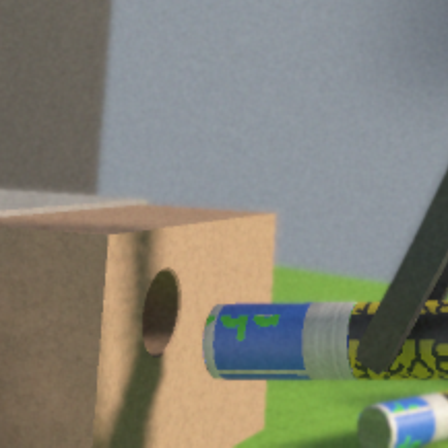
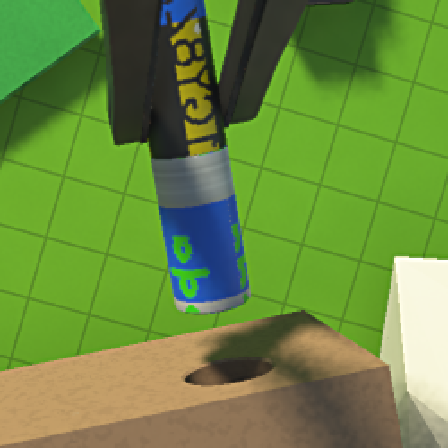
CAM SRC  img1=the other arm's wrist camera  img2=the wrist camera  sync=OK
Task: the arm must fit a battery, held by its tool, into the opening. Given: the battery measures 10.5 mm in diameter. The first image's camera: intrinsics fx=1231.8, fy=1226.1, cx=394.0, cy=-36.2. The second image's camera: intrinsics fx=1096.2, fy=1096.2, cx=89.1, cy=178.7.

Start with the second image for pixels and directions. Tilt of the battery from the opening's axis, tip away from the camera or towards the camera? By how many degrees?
Away, 5 degrees

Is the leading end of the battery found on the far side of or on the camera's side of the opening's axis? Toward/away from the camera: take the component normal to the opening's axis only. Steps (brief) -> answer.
The second image: tip at (213, 302), opening at (228, 370)
The first image: tip at (216, 341), opening at (162, 312)
Let g be the gap along the axis, d the offset away from the second image's camera, and s the offset to the right in the second image
s ≈ -0.4 mm
In the second image it looks 9.4 mm out along the axis: 0.96 g + 0.27 d = 9.4
In the first image it looks 3.3 mm across the axis (down is positive): 1.0 d - 0.01 s = 3.3
Solving: g = 8.9 mm, d = 3.3 mm
=> Far side

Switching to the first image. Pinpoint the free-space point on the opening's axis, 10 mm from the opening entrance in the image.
(225, 318)

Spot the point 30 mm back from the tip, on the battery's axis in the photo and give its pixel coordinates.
(417, 340)

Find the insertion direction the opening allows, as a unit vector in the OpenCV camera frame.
[-0.96, -0.01, 0.27]

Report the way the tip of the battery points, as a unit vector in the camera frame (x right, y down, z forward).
[-0.96, 0.08, 0.25]

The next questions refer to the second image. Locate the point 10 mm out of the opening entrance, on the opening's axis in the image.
(215, 299)

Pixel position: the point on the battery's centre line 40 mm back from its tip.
(166, 14)

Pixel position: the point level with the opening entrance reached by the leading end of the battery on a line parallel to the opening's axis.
(224, 364)

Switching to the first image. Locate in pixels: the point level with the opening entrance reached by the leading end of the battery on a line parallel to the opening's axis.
(160, 335)

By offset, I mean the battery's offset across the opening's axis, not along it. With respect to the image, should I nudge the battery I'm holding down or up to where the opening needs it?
up

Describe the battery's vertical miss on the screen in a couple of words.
Too far down
